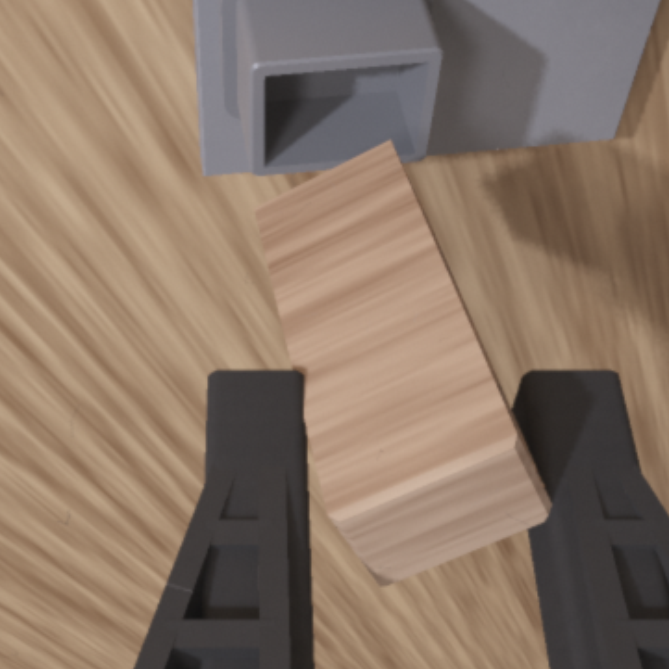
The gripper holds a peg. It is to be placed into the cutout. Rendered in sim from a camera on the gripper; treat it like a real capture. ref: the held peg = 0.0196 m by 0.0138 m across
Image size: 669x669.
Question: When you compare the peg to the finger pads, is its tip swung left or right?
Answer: left
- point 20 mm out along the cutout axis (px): [371, 222]
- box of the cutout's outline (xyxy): [263, 61, 429, 167]

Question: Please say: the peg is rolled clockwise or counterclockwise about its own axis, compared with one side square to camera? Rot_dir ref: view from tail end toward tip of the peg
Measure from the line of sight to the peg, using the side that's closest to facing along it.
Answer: counterclockwise

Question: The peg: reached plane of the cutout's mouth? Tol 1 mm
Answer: no

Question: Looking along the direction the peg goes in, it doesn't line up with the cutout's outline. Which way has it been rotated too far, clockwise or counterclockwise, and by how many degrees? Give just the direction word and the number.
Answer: counterclockwise 25

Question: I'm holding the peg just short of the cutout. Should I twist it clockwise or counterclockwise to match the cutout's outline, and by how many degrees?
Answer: Clockwise, 25 degrees.

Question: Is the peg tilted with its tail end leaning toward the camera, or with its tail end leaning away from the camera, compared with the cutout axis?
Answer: toward

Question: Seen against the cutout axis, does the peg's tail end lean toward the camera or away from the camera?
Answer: toward
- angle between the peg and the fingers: 14°
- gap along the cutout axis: 13.1 mm
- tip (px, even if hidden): [341, 209]

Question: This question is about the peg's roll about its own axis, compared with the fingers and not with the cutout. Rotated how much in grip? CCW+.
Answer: +26°

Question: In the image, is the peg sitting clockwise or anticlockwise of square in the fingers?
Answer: anticlockwise
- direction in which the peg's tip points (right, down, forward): [-0.13, -0.67, 0.73]
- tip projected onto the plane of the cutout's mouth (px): [324, 142]
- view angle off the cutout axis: 42°
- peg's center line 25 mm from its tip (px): [381, 327]

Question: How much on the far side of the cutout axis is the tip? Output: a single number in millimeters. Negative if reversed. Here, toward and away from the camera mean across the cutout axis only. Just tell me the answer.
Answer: +3.7
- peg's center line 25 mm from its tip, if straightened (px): [376, 357]
